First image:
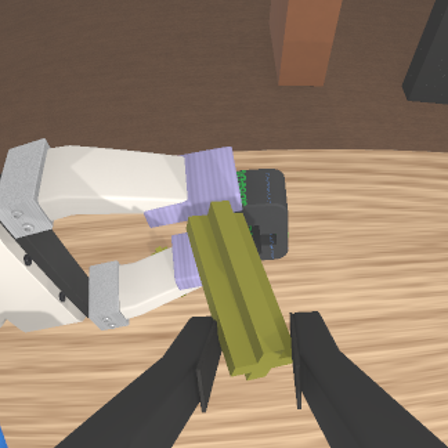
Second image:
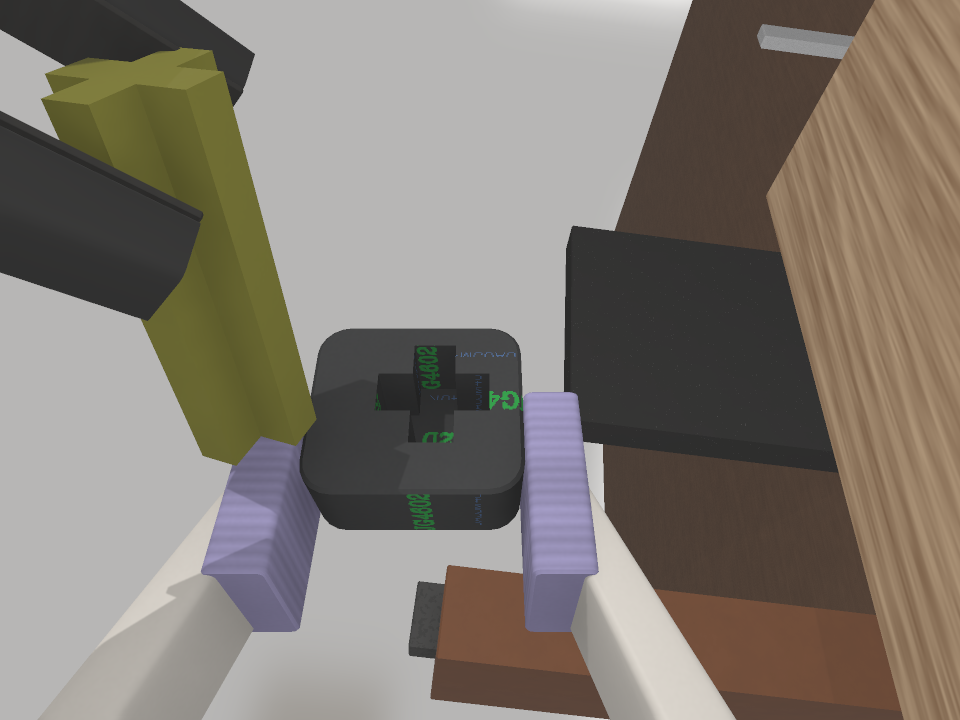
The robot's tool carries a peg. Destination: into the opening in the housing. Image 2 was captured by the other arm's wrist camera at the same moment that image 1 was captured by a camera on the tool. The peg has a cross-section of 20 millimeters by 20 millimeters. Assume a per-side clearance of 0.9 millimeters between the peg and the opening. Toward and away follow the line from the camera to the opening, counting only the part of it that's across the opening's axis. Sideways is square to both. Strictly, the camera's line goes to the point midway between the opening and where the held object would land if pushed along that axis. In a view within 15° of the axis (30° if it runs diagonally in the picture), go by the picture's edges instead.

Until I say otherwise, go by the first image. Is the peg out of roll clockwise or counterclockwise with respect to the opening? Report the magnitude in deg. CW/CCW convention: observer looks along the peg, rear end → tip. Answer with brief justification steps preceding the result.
Across its tip, its midline runs from (187, 222) to (240, 218)
Matched to the opening, that would run from (187, 228) to (241, 212)
So it's rolled about 20° clockwise
Answer: Clockwise, 20°
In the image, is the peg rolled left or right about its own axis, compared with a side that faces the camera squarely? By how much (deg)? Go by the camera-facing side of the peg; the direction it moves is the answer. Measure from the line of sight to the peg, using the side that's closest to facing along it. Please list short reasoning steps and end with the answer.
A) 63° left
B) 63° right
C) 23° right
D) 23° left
Across its tip, its midline runs from (187, 222) to (240, 218)
Square to the camera, that would run from (187, 229) to (241, 211)
So it's rolled about 23° right
Answer: C
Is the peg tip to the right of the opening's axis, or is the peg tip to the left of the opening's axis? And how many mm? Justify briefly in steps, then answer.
Tip at (214, 220), opening at (250, 241)
Gap along the axis ≈ 9.5 mm
Pushed straight in, it lands at (214, 199)
Its miss has a component of 35.3 px left
Scale that way ≈ 2.53 px/mm
Offset = 35.3 / 2.53 = 14.0 mm
Answer: Left, 14.0 mm
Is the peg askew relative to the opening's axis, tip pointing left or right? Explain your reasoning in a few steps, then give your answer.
Tip at (214, 220)
50 mm back along its center line: (257, 346)
If it were straight, that would be at (214, 355)
The difference has a component of 43.2 px right
At about 3.32 px/mm, that's 43.2 / 3.32 = 13.0 mm
Its rear end leans asin(13.0 / 50) = 15° that way, so its tip points left
Answer: Left
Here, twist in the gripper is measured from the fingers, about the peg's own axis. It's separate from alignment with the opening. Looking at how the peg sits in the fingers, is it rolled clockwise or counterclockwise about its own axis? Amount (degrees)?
Clockwise, 20°
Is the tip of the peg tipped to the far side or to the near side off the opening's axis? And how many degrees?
Far side, 3°
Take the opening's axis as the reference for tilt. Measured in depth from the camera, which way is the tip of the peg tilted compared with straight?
Away from the camera
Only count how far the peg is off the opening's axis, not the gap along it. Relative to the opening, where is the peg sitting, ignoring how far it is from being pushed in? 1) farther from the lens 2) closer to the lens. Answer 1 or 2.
2
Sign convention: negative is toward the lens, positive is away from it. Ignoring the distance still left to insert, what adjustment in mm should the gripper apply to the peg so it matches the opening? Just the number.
28.1
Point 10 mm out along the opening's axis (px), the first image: (251, 261)
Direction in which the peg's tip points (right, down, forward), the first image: [-0.35, -0.83, 0.44]
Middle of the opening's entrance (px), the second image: (433, 391)
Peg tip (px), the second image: (256, 418)
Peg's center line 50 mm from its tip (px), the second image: (153, 129)
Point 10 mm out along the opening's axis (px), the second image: (429, 362)
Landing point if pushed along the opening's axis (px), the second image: (270, 443)
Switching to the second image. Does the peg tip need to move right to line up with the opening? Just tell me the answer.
Yes
